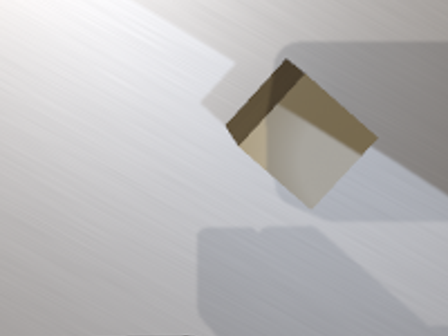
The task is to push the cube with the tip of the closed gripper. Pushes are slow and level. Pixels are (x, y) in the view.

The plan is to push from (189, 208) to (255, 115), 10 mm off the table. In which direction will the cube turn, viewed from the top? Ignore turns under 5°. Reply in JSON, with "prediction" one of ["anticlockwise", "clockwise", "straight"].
{"prediction": "clockwise"}

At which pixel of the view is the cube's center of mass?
(298, 131)

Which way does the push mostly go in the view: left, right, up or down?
up
